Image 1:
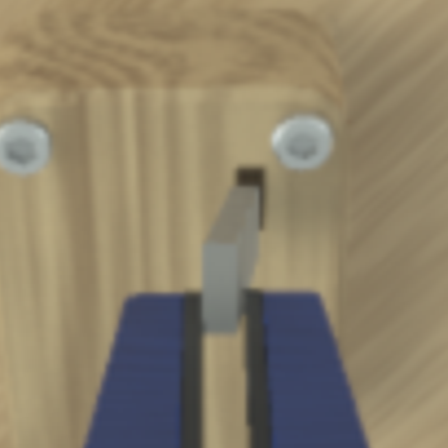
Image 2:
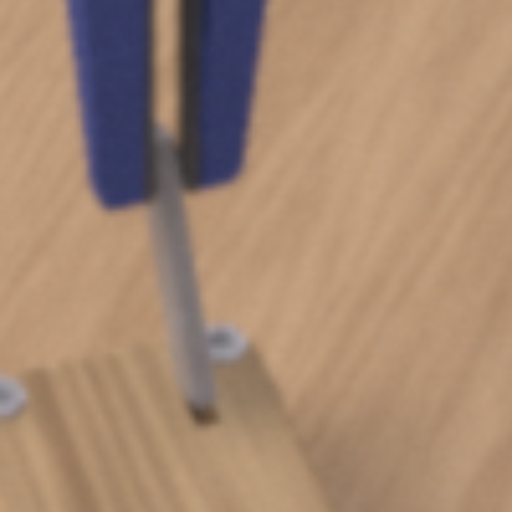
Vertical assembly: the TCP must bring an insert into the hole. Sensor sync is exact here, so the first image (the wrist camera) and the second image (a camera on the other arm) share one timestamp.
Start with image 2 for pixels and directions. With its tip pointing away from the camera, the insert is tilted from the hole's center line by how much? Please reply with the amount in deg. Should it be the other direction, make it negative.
-19
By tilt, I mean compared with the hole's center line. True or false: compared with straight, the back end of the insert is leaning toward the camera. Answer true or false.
false
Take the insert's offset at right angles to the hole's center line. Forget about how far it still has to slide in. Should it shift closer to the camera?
No
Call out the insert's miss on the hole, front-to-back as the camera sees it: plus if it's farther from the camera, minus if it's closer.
-1.3 mm
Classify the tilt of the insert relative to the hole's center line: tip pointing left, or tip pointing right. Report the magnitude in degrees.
13 degrees right
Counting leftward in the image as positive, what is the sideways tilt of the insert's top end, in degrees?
13°
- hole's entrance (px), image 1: [251, 198]
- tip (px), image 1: [244, 223]
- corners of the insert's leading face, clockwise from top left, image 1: [229, 185], [258, 186], [258, 261], [229, 260]
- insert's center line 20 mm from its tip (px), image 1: [231, 257]
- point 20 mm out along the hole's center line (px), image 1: [256, 303]
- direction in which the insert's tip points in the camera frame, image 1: [0.06, -0.20, 0.98]
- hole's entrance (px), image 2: [199, 402]
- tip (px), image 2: [196, 392]
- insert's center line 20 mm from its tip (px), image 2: [171, 246]
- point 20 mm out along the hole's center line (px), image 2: [207, 290]
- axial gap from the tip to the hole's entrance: 3.4 mm
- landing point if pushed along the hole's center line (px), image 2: [195, 409]
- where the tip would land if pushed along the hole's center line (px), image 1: [243, 207]
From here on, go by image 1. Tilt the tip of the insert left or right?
Left
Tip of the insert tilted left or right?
Right
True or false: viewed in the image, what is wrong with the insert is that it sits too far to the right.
False
